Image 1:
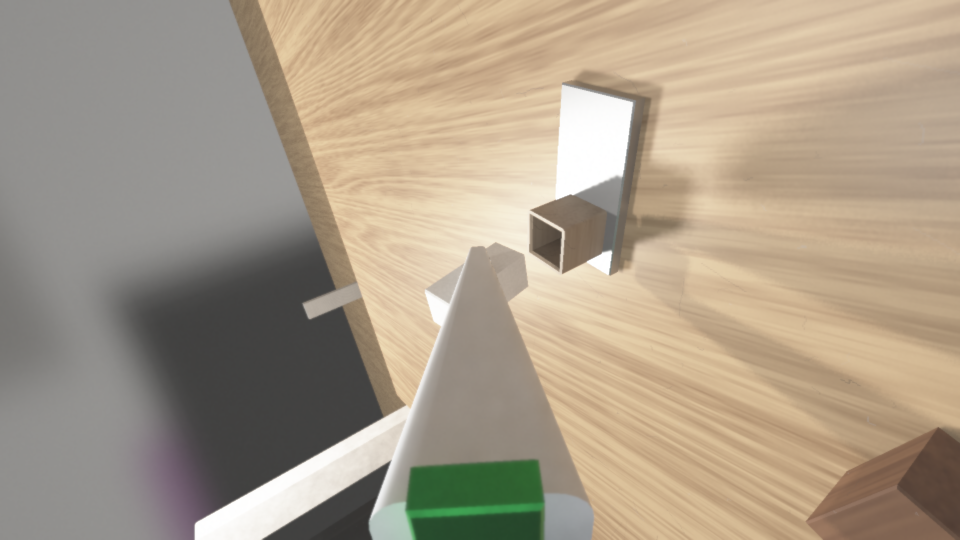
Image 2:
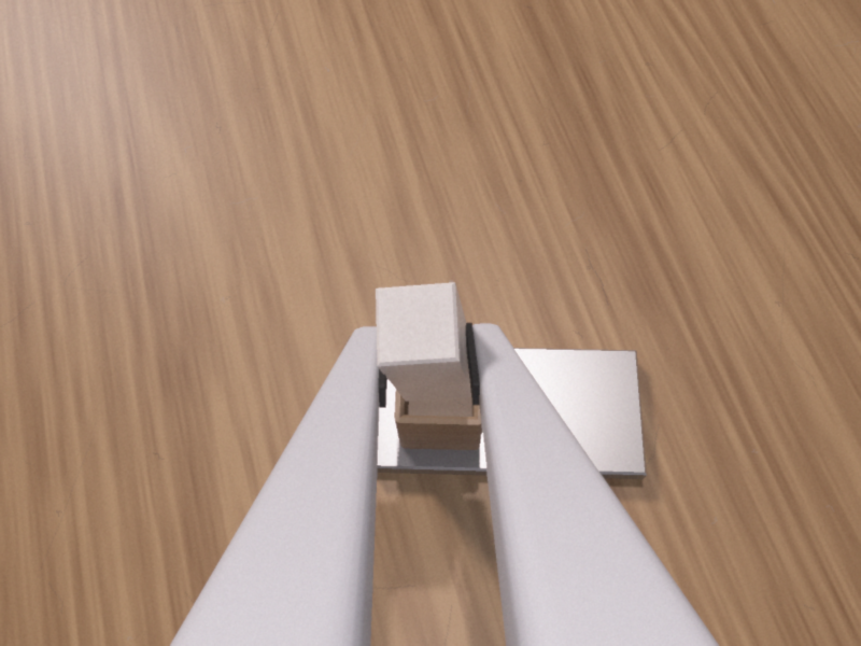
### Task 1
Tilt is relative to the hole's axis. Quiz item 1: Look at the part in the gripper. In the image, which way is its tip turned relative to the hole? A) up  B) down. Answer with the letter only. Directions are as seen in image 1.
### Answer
A
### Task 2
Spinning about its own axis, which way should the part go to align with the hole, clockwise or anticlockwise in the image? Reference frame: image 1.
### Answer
It should go clockwise.
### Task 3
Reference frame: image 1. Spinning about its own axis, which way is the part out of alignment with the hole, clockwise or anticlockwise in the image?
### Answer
It's out anticlockwise.
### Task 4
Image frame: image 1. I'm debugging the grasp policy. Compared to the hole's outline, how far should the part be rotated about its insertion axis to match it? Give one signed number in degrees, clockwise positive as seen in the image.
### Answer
3°
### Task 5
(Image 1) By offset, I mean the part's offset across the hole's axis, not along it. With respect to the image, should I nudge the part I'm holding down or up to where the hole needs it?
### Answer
up
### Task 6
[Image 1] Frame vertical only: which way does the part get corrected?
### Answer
Toward the top
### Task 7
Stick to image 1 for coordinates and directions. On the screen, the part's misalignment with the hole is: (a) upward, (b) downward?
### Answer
(b) downward
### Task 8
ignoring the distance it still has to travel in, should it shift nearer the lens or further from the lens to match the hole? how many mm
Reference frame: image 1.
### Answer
further from the lens, 2 mm
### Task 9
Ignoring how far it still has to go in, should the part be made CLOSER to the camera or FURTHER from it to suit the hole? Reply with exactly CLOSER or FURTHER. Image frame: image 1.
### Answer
FURTHER
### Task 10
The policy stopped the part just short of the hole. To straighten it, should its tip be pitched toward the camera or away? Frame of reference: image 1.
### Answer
Its tip should be pitched toward the camera.
